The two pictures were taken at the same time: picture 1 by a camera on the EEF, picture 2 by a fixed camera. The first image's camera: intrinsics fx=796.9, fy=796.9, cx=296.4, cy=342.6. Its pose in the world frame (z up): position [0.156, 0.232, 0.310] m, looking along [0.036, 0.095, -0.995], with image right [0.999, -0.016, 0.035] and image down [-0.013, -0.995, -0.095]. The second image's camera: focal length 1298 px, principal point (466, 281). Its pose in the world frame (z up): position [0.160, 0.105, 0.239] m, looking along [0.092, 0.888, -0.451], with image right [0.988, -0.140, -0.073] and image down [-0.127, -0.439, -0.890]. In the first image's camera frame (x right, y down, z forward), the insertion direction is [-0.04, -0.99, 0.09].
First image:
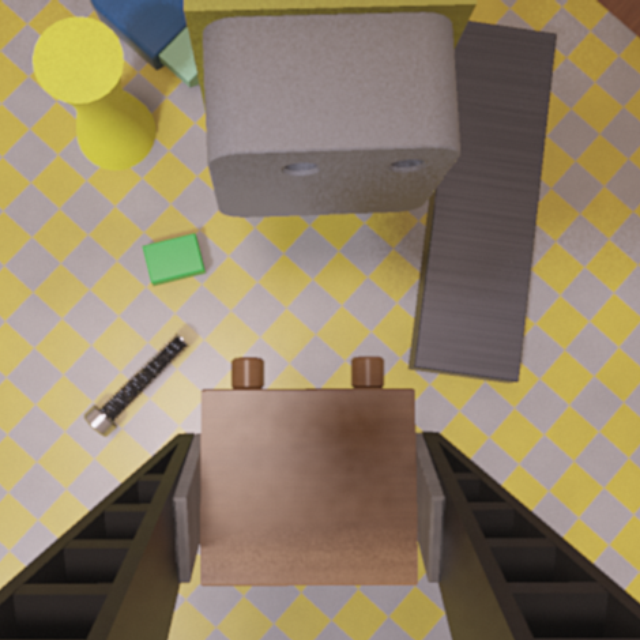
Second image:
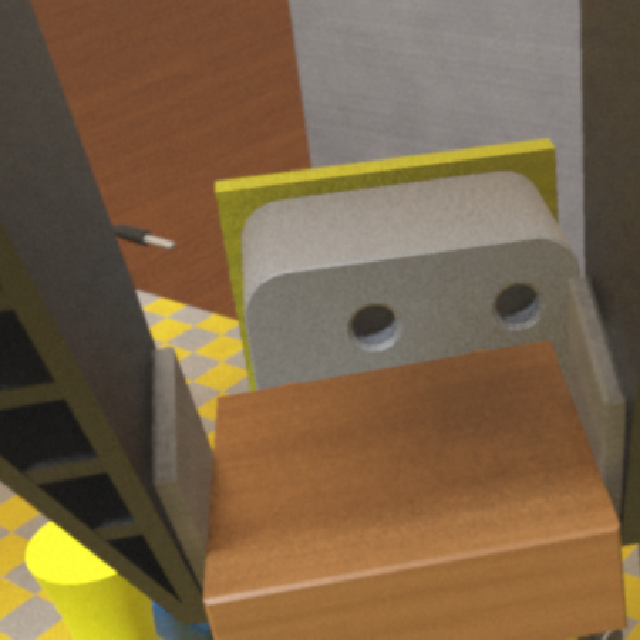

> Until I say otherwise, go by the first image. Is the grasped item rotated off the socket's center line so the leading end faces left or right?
Right

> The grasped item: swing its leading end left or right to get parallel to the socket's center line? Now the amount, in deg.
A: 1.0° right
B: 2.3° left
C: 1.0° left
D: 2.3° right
B

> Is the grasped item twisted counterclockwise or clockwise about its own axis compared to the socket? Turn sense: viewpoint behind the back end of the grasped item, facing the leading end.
Counterclockwise

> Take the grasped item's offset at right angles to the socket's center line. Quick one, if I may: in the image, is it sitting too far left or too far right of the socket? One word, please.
left

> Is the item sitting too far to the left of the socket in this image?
Yes

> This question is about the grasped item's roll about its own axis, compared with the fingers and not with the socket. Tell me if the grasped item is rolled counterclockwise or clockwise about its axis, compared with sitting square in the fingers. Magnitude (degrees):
0.0°

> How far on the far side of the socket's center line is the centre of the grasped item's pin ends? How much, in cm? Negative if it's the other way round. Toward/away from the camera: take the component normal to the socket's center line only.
-1.54

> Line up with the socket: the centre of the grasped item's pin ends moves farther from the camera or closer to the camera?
Farther

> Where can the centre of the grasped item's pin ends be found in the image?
(307, 357)

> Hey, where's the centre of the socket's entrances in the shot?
(354, 167)

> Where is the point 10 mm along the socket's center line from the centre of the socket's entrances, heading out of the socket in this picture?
(356, 212)

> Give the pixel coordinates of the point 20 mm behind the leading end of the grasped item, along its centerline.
(308, 460)

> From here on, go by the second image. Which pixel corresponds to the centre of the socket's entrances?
(447, 316)

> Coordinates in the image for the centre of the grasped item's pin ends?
(388, 385)

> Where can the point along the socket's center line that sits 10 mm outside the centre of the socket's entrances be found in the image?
(457, 346)

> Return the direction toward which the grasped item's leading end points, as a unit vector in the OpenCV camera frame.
[-0.13, -0.46, 0.88]

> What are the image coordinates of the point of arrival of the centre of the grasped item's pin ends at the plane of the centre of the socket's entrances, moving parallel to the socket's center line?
(357, 247)

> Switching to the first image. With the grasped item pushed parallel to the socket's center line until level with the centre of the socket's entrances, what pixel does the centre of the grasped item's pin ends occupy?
(297, 147)

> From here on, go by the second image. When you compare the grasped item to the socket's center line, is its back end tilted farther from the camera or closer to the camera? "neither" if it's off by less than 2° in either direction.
neither

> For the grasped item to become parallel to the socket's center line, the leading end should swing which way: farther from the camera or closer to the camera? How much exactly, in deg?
0.8° farther

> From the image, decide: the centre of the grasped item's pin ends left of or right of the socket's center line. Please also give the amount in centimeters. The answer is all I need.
1.05 cm left

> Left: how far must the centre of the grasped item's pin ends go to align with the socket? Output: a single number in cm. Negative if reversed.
-1.05
